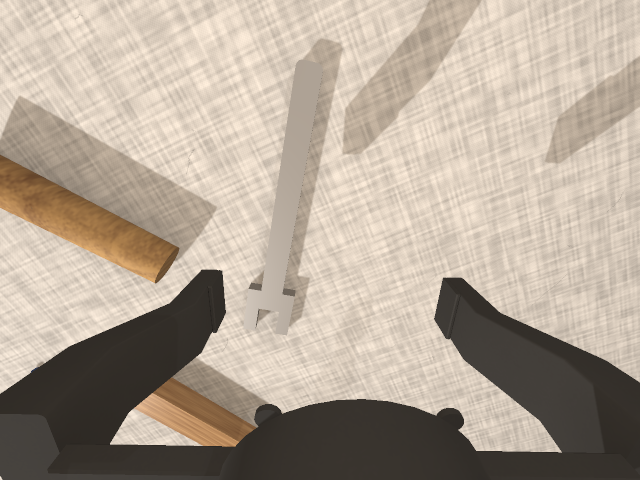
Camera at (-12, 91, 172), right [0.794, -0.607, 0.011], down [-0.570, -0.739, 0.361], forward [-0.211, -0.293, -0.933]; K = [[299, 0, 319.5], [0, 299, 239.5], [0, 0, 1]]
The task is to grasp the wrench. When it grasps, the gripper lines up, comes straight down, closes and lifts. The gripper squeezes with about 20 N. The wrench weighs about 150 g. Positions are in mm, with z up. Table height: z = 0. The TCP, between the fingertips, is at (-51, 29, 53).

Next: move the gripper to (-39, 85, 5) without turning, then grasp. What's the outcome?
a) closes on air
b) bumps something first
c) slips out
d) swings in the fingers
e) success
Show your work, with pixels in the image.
Open fingertips: (192, 162) and (372, 170)
Their height above the table: 5 mm
Way in: clear.
The fingers overlap it by 3 mm from their tips.
Width at the pads: 14 mm
Once gripped, the pads press on it head-on.
Weight: about 150 g
Center of mass: (282, 228), 37 mm horizontally from the middle of where it's gripped
The pads can hold that.
Answer: e

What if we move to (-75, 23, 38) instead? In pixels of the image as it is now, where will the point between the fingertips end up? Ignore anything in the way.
(300, 312)

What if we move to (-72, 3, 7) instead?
(326, 300)

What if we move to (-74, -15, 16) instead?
(341, 331)

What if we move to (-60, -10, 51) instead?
(362, 355)
